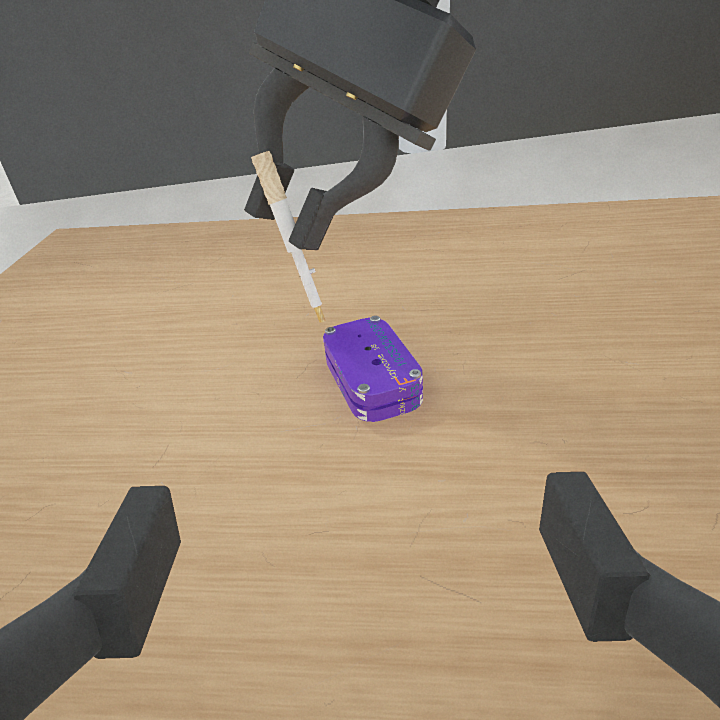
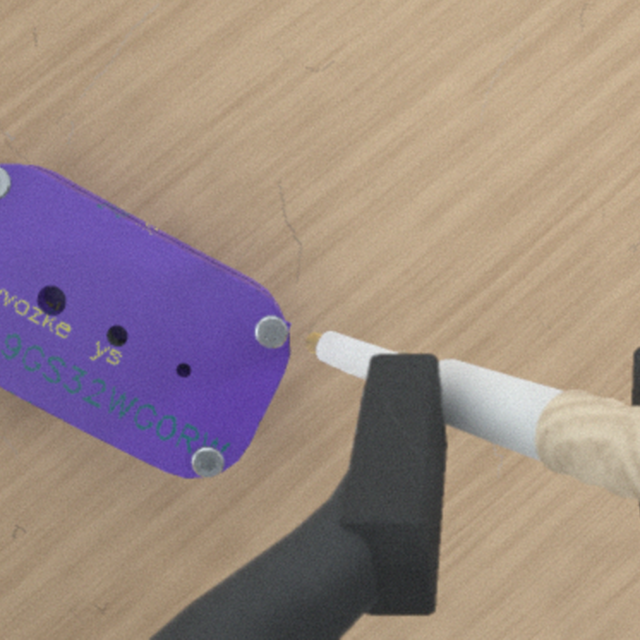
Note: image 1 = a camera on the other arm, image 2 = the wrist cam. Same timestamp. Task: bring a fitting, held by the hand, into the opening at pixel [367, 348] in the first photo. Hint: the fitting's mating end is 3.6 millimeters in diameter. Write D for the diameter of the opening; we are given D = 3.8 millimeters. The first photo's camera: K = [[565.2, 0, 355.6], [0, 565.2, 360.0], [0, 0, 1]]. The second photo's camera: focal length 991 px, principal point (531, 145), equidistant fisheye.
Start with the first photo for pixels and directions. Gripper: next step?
Swing the fitting's back end 12.8 deg right and 16.6 deg towards the camera, pivoting on its tip. Shift the fitting 22 mm right and 26 mm towards the camera. Then push it straight in.
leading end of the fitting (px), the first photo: (322, 321)
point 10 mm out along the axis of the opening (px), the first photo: (366, 332)
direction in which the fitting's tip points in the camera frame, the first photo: [0.32, 0.89, 0.33]
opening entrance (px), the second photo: (117, 336)
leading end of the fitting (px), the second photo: (314, 342)
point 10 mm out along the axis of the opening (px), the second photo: (110, 345)
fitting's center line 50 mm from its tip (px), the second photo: (482, 403)
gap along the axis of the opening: 3 mm
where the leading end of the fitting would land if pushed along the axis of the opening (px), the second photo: (312, 339)
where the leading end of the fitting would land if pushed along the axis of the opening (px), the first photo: (323, 326)
